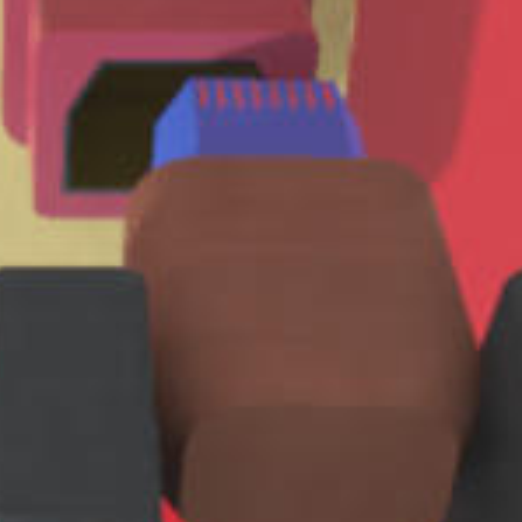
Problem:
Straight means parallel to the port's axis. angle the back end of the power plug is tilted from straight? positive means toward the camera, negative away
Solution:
-3.4°

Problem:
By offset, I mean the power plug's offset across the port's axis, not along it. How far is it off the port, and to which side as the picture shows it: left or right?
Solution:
5.7 mm to the right

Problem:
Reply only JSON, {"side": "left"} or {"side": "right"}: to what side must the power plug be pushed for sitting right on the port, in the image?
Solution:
{"side": "left"}

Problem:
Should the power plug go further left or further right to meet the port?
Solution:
left

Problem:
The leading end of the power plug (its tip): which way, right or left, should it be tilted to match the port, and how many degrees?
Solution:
Left, 2.5°

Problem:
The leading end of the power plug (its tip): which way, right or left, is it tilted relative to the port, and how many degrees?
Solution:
Right, 2.5°

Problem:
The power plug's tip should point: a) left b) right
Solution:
a
